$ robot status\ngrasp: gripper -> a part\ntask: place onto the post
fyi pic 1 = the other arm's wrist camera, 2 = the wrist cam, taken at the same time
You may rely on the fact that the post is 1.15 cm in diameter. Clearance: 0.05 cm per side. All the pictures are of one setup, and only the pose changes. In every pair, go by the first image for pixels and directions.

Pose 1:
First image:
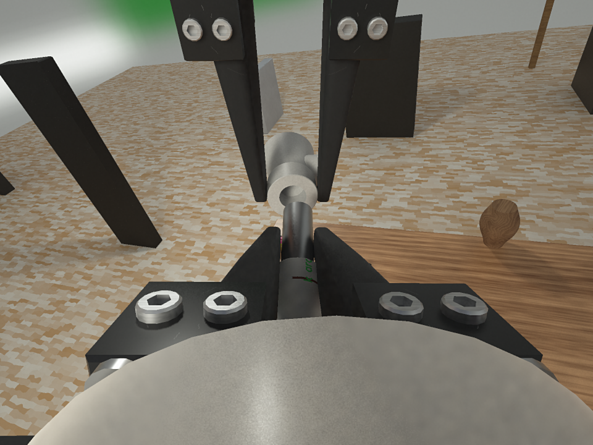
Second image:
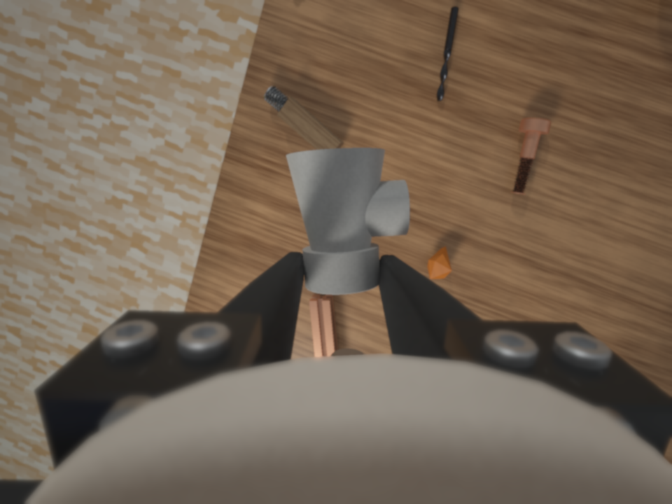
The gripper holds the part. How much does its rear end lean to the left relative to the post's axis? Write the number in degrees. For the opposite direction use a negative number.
5
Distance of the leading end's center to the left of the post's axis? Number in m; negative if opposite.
0.0022
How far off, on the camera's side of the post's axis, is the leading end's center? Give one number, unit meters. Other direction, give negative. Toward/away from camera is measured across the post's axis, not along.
-0.0101
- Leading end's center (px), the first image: [292, 197]
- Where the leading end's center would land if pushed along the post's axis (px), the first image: [292, 229]
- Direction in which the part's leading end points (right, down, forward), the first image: [0.08, 0.63, -0.78]

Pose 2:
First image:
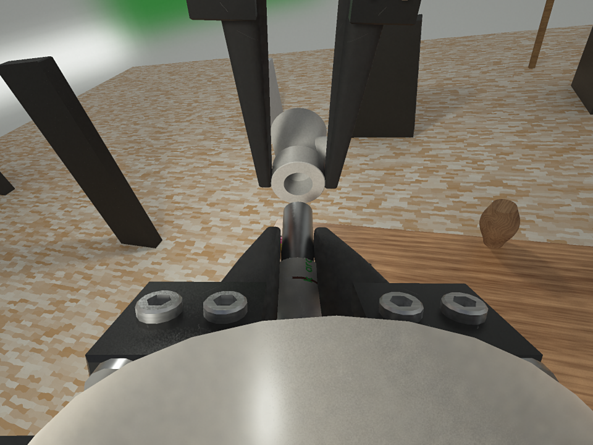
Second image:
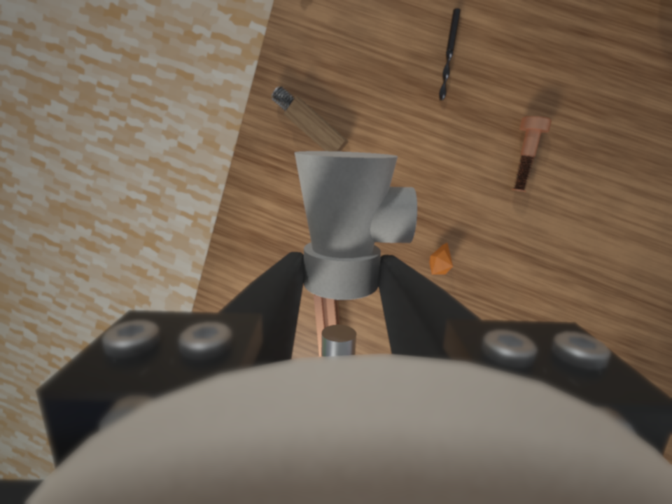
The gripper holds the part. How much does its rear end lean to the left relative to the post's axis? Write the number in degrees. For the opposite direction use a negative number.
0
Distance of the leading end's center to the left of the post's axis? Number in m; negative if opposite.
0.0000
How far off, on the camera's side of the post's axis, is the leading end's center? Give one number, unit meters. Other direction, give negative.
0.0000
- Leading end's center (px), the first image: [298, 184]
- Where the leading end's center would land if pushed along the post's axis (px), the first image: [297, 212]
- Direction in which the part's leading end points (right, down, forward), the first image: [-0.01, 0.73, -0.68]

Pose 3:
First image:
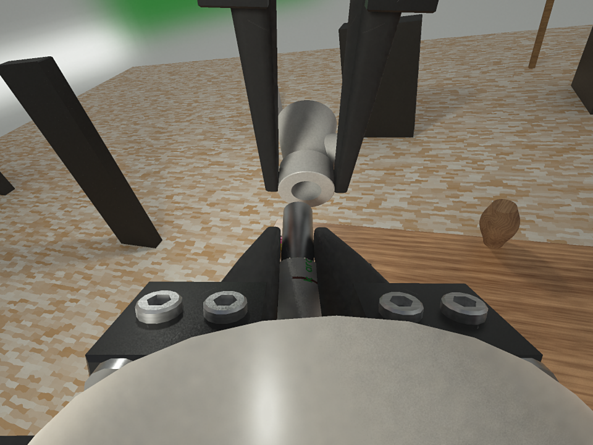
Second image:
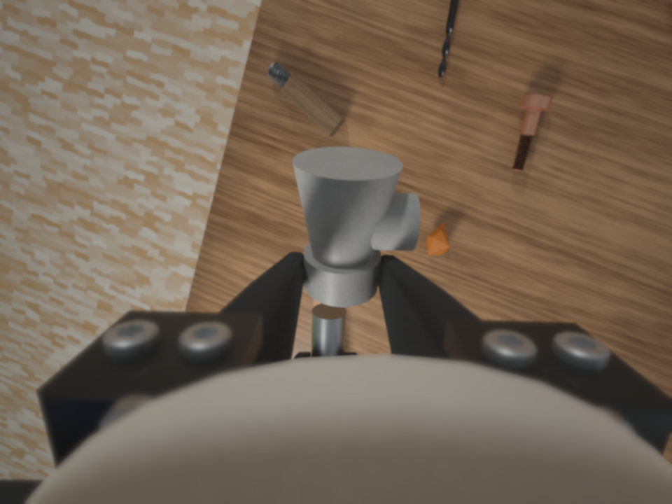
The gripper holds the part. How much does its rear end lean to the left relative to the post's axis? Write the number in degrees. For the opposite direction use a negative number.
-1
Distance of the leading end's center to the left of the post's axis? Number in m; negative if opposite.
-0.0034
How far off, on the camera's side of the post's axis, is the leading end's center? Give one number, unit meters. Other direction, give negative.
0.0018
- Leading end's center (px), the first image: [306, 191]
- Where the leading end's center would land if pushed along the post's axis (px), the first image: [306, 209]
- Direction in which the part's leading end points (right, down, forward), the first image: [-0.01, 0.84, -0.55]

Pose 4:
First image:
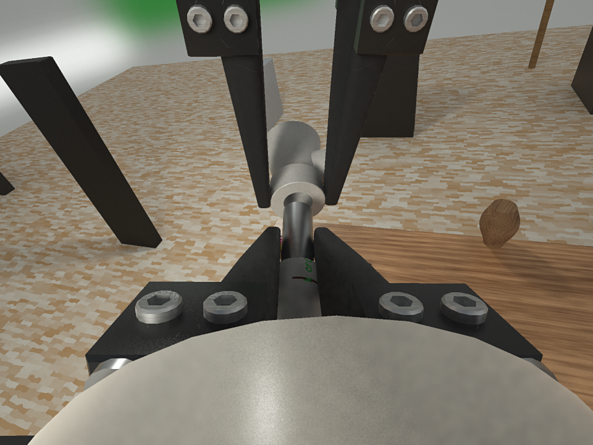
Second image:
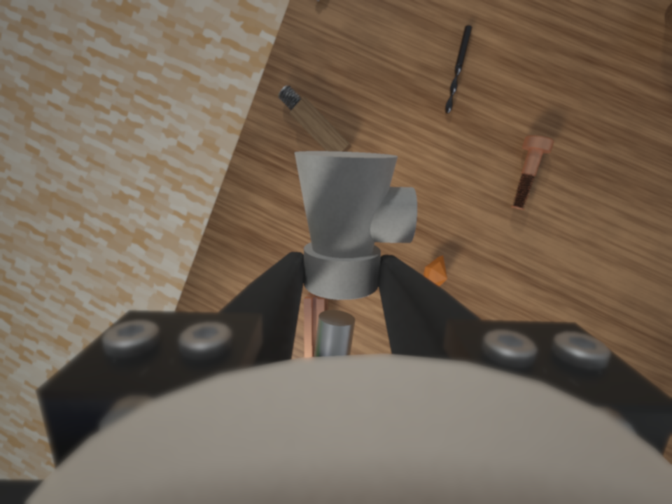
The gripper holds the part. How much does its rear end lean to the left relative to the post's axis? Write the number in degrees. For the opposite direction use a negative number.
5
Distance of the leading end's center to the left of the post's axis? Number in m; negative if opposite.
-0.0001
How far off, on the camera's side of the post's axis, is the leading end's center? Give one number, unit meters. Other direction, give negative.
-0.0039
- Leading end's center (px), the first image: [298, 203]
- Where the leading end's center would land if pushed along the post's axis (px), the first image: [298, 219]
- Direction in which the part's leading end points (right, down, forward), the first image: [0.08, 0.76, -0.65]

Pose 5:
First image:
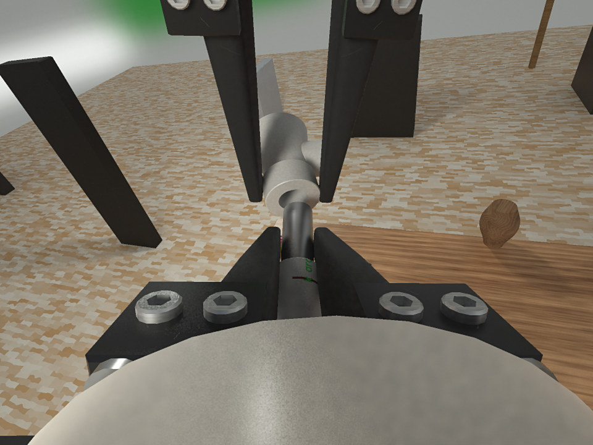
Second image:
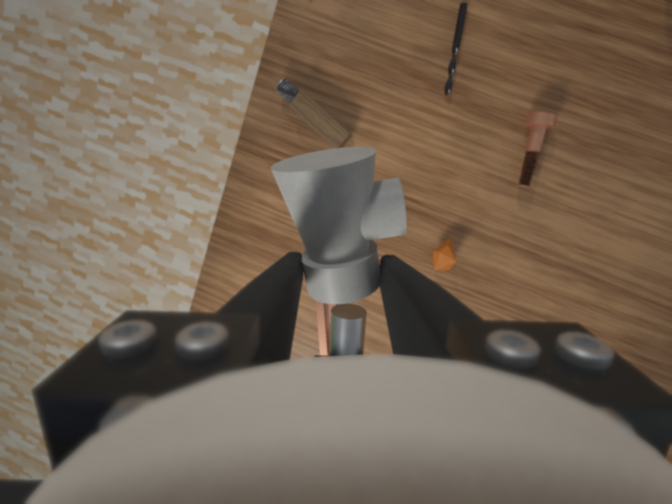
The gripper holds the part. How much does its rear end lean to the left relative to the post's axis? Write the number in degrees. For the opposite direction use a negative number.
12
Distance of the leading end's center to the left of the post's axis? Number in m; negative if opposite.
0.0019
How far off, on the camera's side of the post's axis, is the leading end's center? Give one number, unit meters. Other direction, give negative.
-0.0012
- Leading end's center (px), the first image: [293, 199]
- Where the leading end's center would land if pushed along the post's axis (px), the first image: [293, 214]
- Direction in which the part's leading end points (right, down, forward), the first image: [0.19, 0.79, -0.58]
